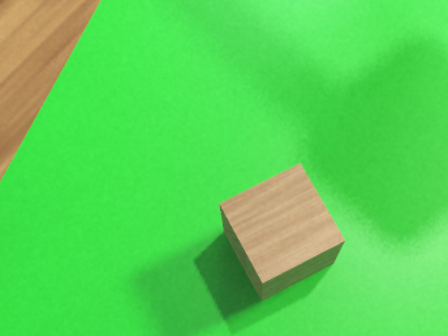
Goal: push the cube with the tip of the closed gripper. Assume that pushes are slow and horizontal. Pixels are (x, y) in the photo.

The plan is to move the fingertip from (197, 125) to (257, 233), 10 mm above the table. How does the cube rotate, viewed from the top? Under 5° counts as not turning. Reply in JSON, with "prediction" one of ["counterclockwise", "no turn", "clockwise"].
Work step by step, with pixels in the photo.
In the photo, it goes mostly down.
The center of mass is at (279, 235).
The push's line passes left of the center of mass.
Pushing down, left of the center of mass, turns it counterclockwise.
Answer: {"prediction": "counterclockwise"}
